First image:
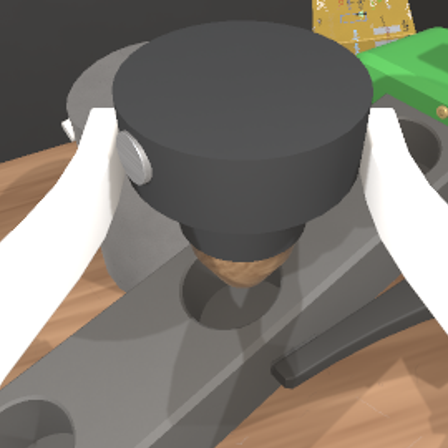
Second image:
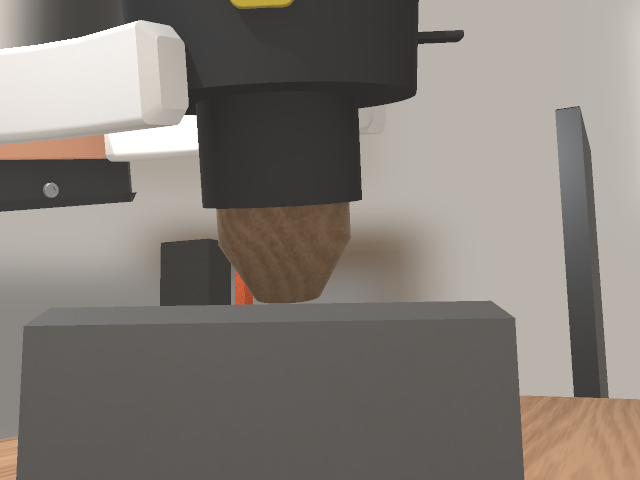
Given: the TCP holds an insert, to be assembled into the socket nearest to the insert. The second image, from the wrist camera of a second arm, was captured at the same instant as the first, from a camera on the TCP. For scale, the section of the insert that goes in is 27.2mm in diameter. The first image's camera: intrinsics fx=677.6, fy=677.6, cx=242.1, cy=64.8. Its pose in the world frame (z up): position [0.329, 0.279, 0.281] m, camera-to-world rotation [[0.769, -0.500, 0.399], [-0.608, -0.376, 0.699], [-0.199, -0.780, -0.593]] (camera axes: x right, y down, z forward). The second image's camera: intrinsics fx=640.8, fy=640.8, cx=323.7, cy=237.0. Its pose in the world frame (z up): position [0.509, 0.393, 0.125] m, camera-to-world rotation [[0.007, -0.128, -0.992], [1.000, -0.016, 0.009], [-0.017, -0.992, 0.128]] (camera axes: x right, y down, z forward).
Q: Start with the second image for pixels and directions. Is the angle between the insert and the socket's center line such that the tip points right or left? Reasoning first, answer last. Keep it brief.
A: Tip at (288, 296)
50 mm back along its center line: (274, 51)
If it were straight, that would be at (286, 68)
The difference has a component of 10.2 px left
At about 4.77 px/mm, that's 10.2 / 4.77 = 2.1 mm
Its tail end leans asin(2.1 / 50) = 2° that way, so its tip points right
Final answer: Right

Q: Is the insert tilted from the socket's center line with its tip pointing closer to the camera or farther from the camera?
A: Farther

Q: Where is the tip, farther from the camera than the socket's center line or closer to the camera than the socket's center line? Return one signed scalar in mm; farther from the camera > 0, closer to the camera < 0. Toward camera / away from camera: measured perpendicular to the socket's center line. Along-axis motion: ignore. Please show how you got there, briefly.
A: The second image: tip at (288, 296), socket at (300, 318)
The first image: tip at (242, 268), socket at (230, 281)
Let g be the gap along the axis, d the offset away from the second image's camera, and s the offset to the right in the second image
s ≈ -2.5 mm
In the second image it looks 4.4 mm out along the axis: 1.0 g - 0.01 d = 4.4
In the first image it looks 4.2 mm across the axis (right is positive): -0.92 d - 0.38 s = 4.2
Solving: g = 4.4 mm, d = -3.5 mm
Final answer: -3.5

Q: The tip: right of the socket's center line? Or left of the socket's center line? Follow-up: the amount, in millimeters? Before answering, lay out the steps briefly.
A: Tip at (288, 296), socket at (300, 318)
Gap along the axis ≈ 4.4 mm
Pushed straight in, it lands at (288, 318)
Its miss has a component of 12.1 px left
Scale that way ≈ 4.76 px/mm
Offset = 12.1 / 4.76 = 2.5 mm
Final answer: Left, 2.5 mm

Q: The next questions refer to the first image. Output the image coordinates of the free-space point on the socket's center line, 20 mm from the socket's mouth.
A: (213, 235)

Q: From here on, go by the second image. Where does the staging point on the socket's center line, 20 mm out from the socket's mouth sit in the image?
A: (299, 225)

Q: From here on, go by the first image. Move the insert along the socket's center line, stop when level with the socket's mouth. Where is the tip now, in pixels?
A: (245, 278)
